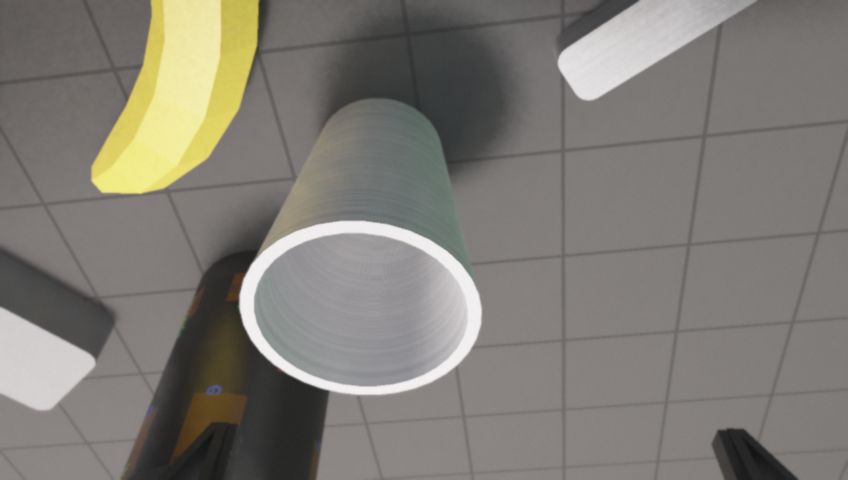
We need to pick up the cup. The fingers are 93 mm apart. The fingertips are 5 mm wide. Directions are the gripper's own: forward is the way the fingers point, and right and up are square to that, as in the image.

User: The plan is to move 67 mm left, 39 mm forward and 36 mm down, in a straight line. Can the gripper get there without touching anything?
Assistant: Yes.
